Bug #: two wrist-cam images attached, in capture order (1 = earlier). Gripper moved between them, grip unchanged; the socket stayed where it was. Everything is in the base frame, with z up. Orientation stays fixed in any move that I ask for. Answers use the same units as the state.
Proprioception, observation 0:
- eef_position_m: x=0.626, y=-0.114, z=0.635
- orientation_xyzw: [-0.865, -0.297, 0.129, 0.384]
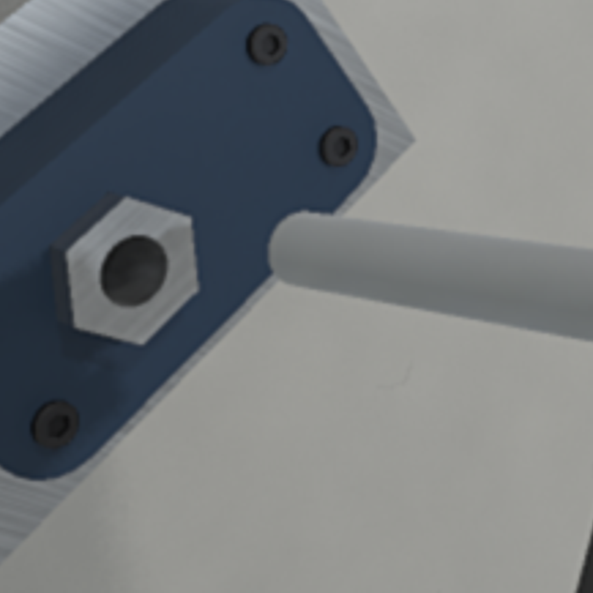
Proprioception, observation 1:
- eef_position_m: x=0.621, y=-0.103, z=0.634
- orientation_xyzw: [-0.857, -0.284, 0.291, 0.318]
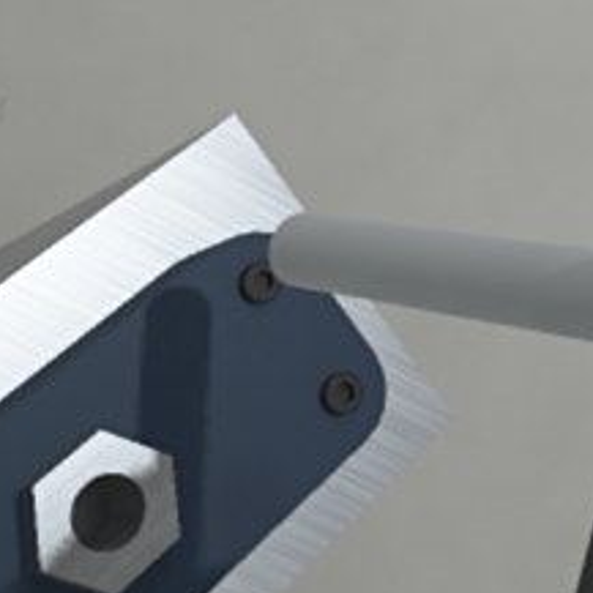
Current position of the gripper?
x=0.621, y=-0.103, z=0.634

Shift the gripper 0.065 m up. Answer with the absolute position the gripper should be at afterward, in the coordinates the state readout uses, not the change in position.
x=0.621, y=-0.103, z=0.699
